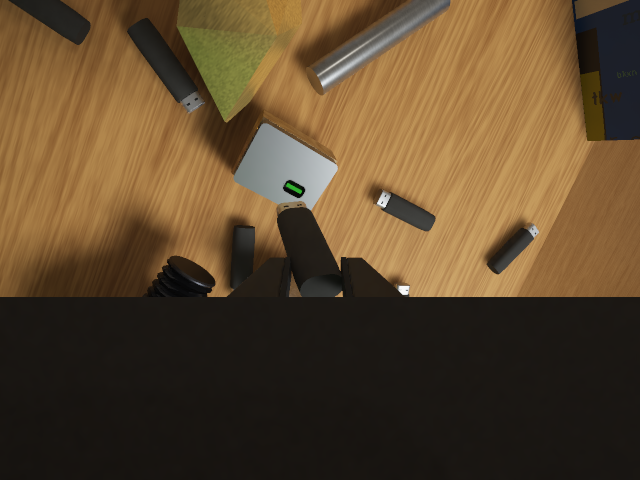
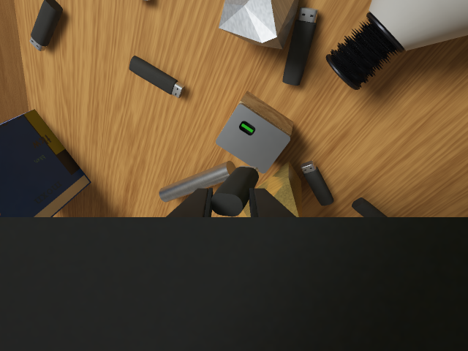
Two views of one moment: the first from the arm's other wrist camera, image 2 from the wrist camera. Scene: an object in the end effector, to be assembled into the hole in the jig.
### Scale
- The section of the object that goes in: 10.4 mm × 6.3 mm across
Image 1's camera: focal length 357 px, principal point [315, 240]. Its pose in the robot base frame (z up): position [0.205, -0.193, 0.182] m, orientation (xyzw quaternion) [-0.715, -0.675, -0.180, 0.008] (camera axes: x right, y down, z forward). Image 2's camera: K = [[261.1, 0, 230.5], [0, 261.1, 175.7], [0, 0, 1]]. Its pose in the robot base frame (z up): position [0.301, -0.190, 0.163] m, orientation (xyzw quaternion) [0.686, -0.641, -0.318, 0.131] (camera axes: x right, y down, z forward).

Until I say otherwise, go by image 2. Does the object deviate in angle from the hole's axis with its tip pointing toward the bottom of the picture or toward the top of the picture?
down
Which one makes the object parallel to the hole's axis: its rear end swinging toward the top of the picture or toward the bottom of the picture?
down
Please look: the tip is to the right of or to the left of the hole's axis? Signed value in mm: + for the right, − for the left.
3.6
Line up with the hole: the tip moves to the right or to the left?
left
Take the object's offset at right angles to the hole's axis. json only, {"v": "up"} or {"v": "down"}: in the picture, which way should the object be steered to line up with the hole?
{"v": "up"}
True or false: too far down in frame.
True
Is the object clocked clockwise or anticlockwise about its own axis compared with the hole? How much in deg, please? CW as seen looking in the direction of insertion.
anticlockwise, 32°
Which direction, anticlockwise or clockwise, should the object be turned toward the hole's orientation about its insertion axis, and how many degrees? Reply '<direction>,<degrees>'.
clockwise,32
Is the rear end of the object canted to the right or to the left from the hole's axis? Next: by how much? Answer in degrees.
left, 8°
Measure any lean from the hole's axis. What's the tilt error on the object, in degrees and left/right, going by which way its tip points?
8° right
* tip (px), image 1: [291, 209]
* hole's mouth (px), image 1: [294, 189]
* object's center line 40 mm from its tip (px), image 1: [320, 283]
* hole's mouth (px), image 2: [247, 128]
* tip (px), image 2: [248, 172]
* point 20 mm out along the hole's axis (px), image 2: [245, 135]
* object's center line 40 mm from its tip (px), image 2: [227, 202]
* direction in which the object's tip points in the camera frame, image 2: [0.24, -0.28, 0.93]
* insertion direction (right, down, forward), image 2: [0.11, -0.37, 0.92]
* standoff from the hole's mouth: 49.5 mm
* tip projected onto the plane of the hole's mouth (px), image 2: [252, 145]
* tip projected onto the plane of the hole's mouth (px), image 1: [285, 165]
